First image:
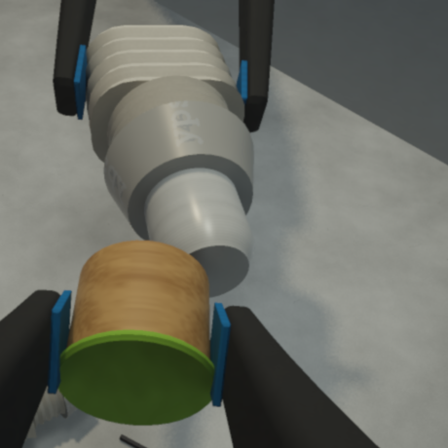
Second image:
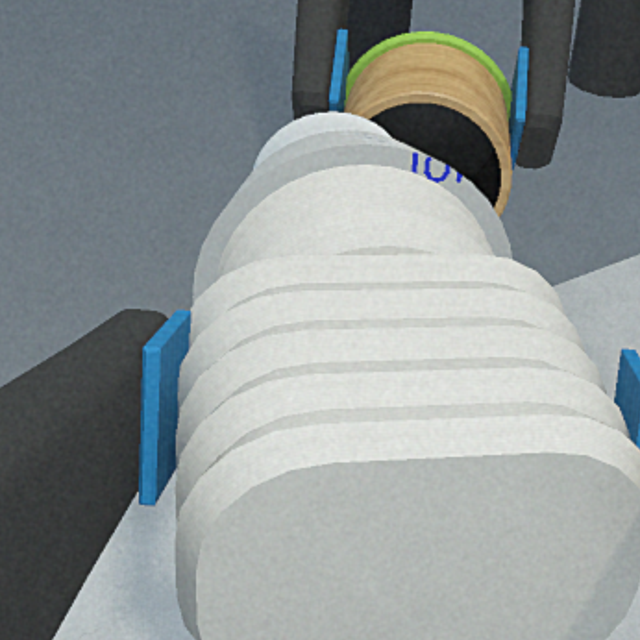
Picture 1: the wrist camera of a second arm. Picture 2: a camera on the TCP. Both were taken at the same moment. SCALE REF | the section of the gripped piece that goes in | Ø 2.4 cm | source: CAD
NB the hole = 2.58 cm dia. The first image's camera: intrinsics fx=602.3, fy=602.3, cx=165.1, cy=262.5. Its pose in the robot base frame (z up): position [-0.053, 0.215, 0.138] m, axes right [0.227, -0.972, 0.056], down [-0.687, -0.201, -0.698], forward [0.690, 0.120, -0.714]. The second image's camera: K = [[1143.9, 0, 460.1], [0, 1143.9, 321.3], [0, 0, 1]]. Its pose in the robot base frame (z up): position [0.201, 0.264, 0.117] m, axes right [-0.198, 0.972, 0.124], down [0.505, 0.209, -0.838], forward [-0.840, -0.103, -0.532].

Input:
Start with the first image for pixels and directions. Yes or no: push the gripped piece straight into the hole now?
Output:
No. Swing the gripped piece's rear end 12° to the right, pivoting on its leading end. Move the gripped piece 14.9 mm to the left. Then push it straight in.
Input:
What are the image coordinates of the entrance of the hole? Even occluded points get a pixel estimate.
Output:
(144, 285)
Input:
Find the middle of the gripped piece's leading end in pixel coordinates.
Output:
(210, 273)
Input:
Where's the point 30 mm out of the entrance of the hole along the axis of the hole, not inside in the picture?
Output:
(151, 198)
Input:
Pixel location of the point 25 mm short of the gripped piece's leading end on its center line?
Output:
(189, 200)
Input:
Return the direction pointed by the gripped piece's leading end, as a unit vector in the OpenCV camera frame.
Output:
[0.17, 0.73, -0.66]
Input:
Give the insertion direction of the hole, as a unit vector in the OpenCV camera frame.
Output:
[-0.04, 0.73, -0.69]
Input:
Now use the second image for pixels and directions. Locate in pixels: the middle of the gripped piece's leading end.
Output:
(326, 170)
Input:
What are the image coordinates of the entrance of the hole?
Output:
(421, 178)
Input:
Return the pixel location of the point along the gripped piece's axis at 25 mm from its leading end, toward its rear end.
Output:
(345, 245)
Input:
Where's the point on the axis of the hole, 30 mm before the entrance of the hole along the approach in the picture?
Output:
(413, 268)
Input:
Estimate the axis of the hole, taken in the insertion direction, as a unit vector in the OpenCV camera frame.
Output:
[0.01, -0.52, 0.85]
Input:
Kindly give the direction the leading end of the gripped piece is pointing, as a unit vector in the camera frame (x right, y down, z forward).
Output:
[-0.20, -0.52, 0.83]
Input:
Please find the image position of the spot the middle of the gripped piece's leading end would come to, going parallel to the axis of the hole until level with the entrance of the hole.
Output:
(329, 160)
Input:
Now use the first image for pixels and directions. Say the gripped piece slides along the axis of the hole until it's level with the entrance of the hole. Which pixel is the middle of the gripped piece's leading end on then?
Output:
(210, 286)
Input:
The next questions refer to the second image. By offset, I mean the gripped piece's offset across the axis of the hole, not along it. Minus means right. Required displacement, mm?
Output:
-14.9 mm
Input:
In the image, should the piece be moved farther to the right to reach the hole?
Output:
Yes
